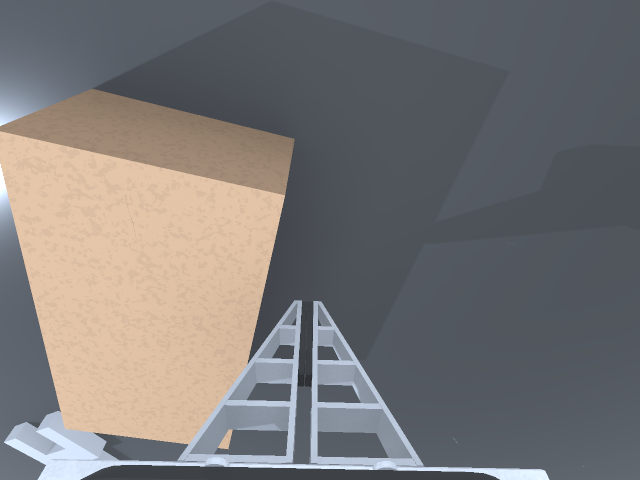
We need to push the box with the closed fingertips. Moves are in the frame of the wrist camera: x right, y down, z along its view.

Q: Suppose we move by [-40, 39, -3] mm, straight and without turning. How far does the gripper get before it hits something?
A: About 18 mm
